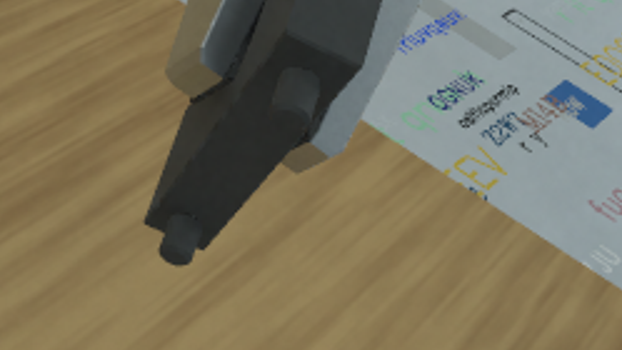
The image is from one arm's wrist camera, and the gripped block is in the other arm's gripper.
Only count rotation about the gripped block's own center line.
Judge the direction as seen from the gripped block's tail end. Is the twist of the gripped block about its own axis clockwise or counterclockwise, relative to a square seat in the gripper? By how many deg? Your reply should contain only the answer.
14 degrees clockwise

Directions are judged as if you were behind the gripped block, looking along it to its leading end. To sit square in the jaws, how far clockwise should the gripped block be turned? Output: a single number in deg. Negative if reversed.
-14
